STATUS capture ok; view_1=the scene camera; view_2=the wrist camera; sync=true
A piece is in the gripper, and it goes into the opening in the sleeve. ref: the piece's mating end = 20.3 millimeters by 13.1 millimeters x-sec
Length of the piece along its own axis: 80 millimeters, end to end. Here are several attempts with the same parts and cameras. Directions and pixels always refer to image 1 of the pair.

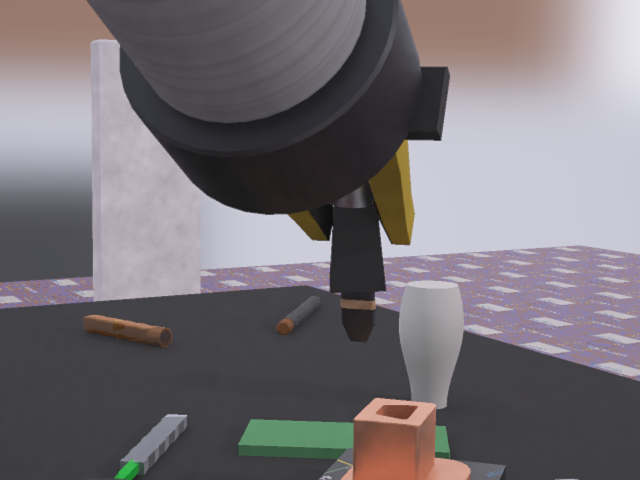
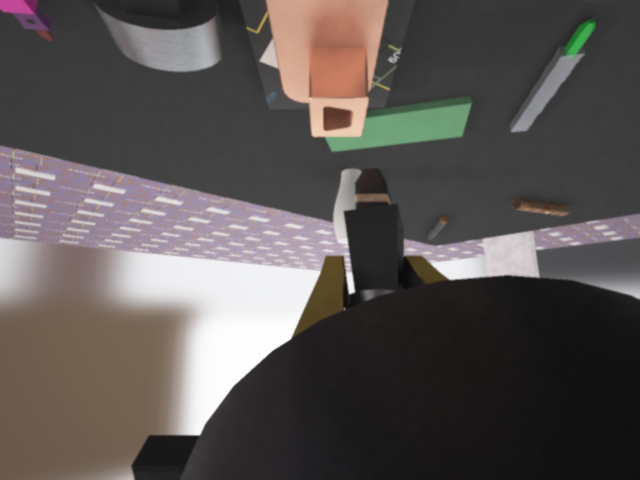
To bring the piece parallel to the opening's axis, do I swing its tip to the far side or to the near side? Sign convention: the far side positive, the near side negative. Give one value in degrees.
-8
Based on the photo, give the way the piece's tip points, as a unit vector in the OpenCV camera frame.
[0.03, 0.97, 0.24]
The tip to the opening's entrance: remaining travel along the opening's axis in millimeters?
28.3 mm

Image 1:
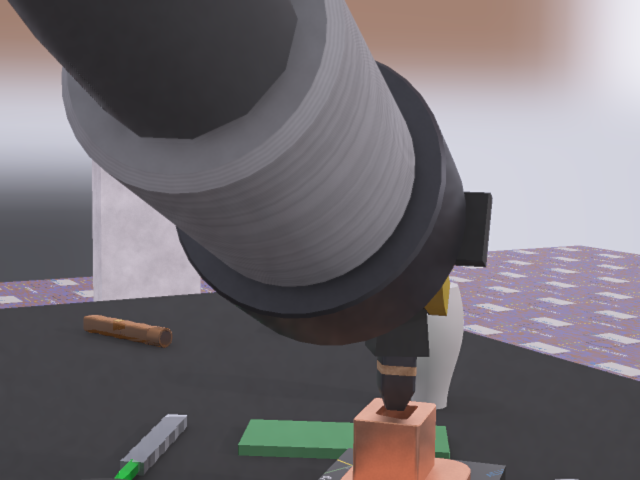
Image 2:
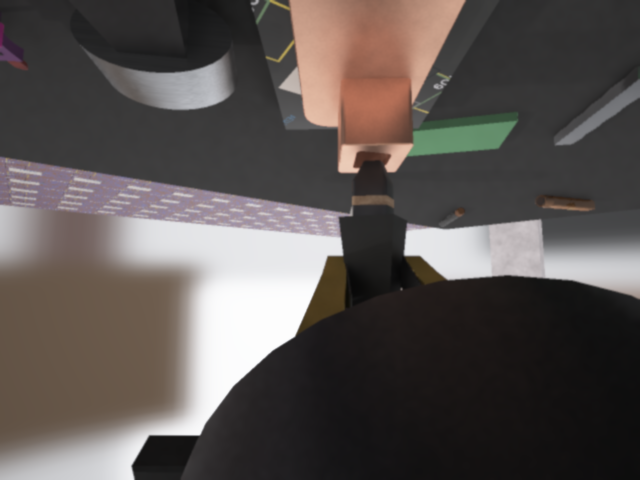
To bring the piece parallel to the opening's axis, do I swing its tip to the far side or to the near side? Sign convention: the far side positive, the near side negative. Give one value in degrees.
3
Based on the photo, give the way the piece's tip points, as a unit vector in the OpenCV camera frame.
[-0.04, 1.00, 0.06]
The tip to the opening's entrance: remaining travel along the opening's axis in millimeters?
0.5 mm

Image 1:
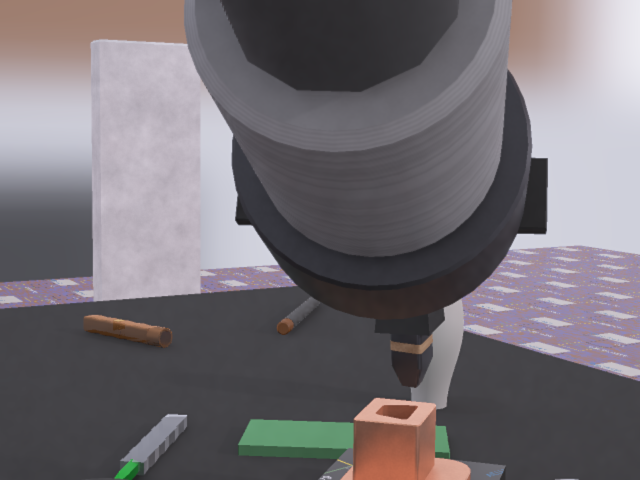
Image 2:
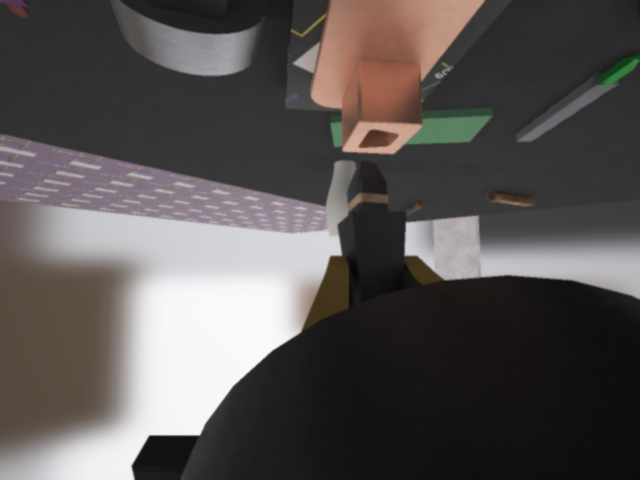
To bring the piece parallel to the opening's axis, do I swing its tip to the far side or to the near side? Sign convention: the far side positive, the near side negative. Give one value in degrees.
-2
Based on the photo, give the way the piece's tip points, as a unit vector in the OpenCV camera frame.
[0.03, 0.99, 0.15]
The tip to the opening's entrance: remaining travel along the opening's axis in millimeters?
11.8 mm

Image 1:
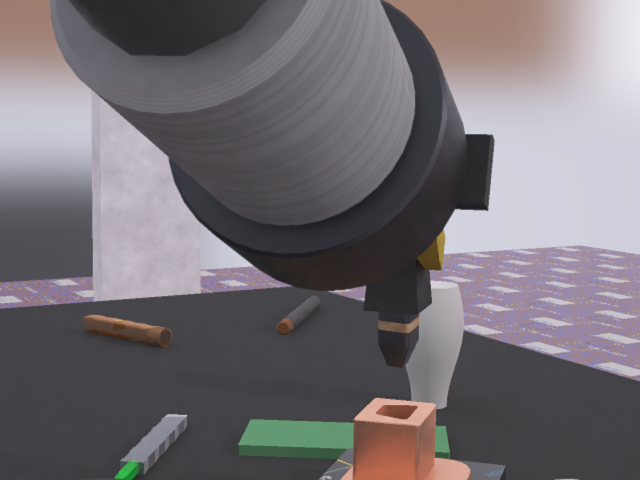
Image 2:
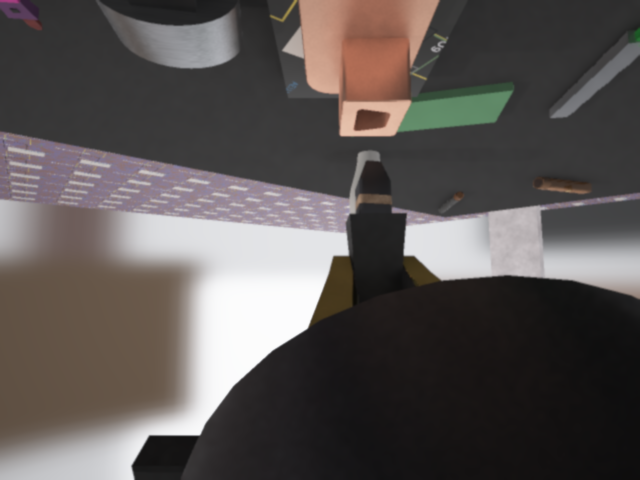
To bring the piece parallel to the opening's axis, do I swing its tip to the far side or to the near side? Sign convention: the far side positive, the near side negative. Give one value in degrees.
0
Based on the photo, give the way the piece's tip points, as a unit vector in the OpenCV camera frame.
[-0.01, 0.99, 0.11]
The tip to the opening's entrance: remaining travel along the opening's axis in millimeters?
18.6 mm

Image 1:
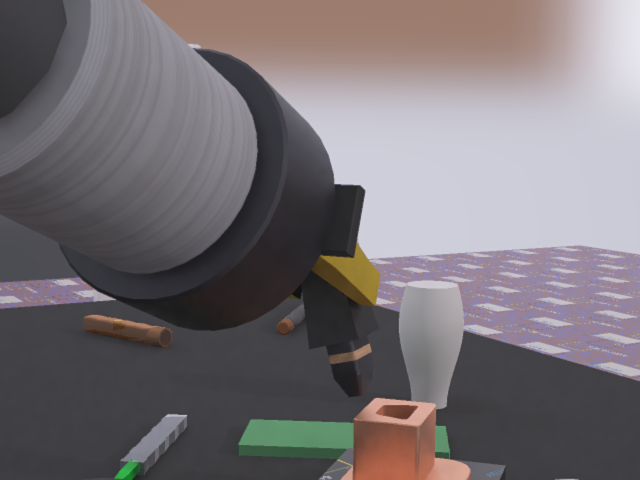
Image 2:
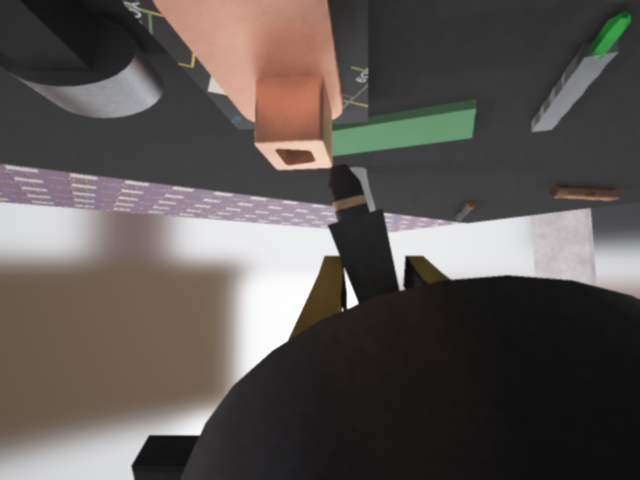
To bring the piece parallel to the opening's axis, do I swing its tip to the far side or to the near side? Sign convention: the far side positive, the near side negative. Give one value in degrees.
6
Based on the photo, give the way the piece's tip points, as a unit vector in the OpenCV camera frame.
[0.24, 0.97, -0.01]
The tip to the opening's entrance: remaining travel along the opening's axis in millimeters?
4.1 mm

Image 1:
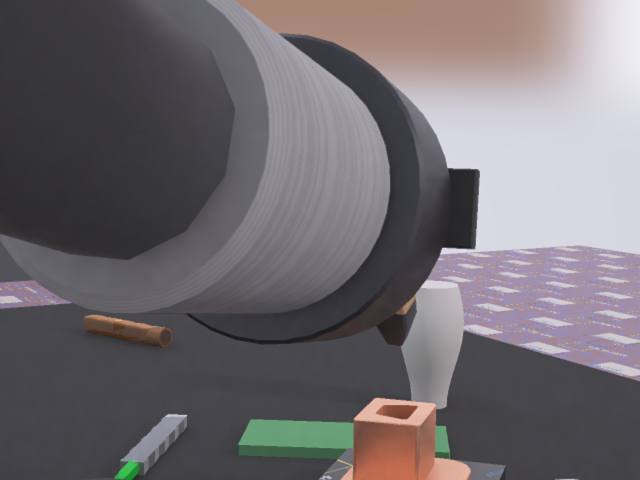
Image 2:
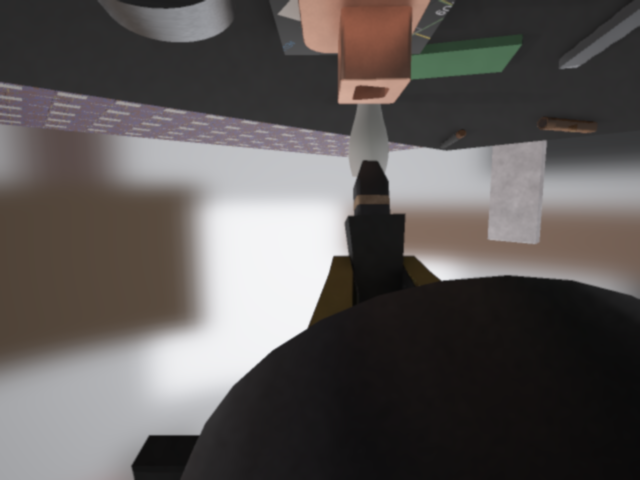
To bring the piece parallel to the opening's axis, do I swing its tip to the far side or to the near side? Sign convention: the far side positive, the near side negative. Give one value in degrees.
-10
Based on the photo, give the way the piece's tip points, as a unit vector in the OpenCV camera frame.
[0.08, 0.96, 0.28]
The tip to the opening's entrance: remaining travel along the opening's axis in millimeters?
29.0 mm
